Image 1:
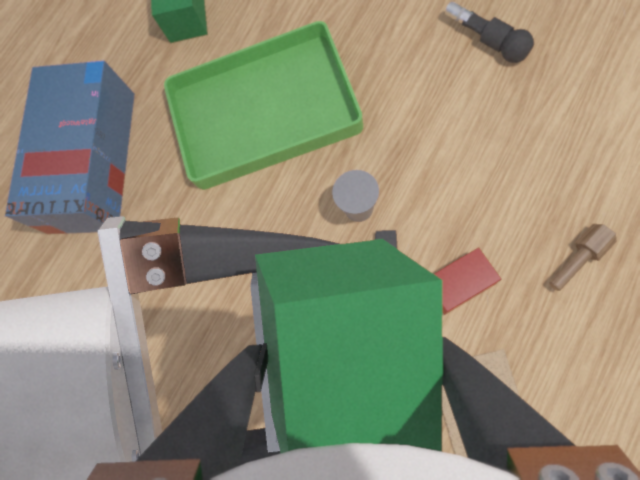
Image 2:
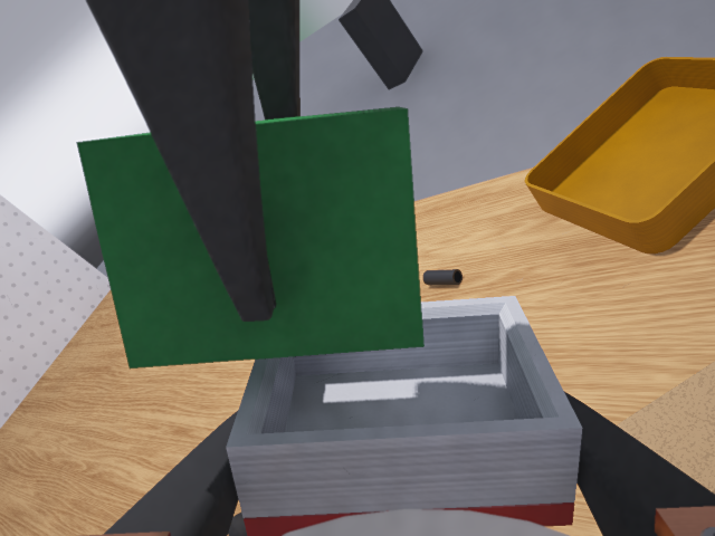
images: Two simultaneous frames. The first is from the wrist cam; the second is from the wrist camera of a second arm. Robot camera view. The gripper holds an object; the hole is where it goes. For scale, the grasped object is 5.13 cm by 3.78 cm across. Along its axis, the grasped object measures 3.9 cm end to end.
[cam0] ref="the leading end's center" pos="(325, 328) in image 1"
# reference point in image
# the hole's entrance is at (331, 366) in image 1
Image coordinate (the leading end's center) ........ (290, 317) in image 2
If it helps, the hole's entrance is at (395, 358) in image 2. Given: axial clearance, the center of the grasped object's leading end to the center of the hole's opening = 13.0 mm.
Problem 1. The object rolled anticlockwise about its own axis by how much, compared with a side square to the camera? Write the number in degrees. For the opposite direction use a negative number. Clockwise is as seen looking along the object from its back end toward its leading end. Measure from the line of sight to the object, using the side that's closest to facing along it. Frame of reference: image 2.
-11
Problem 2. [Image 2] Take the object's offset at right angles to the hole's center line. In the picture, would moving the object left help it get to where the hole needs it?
No
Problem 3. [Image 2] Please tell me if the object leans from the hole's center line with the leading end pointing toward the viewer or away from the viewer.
toward
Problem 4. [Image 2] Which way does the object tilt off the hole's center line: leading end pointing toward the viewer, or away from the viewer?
toward
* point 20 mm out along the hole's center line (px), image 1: (339, 400)
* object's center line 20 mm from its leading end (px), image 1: (343, 358)
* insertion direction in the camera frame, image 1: [-0.09, -0.26, 0.96]
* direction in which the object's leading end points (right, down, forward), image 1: [-0.23, -0.24, 0.94]
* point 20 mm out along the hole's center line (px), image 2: (389, 274)
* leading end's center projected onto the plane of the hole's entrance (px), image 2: (299, 370)
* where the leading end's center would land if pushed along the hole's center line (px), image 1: (321, 310)
